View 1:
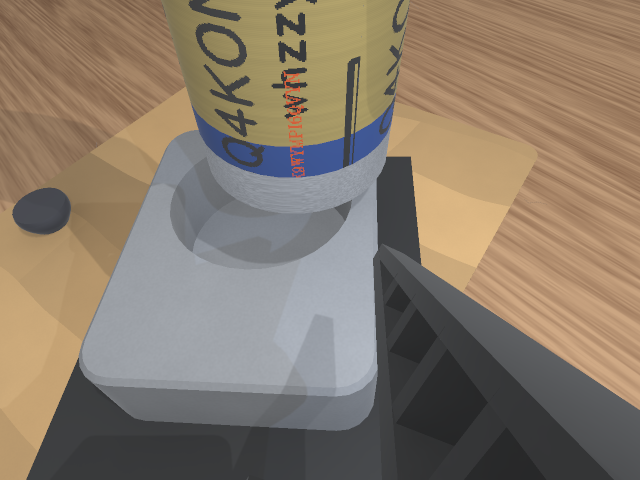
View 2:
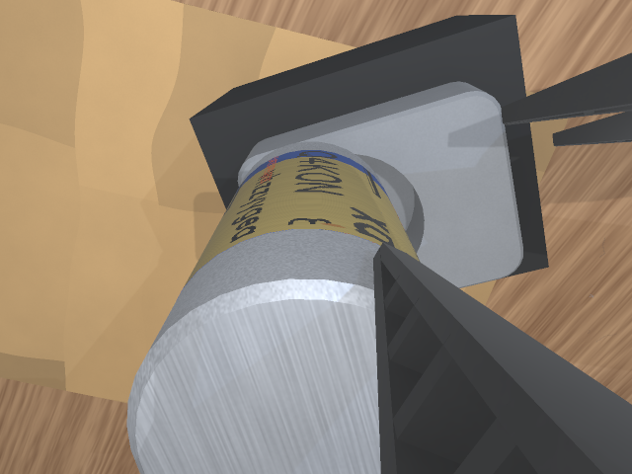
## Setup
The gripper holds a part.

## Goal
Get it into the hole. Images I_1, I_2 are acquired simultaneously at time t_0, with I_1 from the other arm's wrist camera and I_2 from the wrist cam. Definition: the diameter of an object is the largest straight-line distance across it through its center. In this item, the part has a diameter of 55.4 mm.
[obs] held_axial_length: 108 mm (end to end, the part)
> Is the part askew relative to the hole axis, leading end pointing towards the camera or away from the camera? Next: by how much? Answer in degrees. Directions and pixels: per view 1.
away, 3°
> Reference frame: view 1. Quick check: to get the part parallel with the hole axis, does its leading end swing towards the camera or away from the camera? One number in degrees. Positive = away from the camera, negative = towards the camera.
-3
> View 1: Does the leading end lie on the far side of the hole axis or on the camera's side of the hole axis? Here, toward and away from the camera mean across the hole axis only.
far side
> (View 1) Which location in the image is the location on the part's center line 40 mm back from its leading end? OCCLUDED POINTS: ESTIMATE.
[289, 25]
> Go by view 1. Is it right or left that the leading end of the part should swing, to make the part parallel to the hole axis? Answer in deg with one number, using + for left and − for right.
-2
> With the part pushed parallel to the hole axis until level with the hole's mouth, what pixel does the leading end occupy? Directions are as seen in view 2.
[312, 208]
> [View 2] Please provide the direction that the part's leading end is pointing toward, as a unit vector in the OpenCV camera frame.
[0.00, -0.36, 0.93]
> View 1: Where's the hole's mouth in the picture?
[261, 195]
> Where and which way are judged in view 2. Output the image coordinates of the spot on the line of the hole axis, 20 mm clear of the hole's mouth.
[349, 250]
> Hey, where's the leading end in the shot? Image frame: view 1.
[297, 149]
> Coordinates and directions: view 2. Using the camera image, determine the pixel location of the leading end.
[311, 218]
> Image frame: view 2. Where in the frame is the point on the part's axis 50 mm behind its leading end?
[310, 280]
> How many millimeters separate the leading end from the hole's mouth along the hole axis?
9.8 mm
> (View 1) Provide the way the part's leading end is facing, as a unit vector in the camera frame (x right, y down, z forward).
[0.01, 0.59, 0.81]
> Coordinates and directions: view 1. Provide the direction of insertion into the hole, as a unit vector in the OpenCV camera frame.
[0.05, 0.63, 0.78]
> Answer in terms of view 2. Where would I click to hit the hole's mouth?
[348, 228]
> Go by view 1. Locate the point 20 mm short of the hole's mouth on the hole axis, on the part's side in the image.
[250, 145]
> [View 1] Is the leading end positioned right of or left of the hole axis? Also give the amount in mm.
right, 13.5 mm
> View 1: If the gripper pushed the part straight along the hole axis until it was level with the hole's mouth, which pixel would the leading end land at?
[300, 172]
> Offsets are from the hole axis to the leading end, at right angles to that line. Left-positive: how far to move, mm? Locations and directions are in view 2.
-13.5 mm
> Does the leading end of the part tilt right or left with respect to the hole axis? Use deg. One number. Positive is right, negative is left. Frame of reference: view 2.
-2
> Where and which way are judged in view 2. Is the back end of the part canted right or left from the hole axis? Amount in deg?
right, 2°
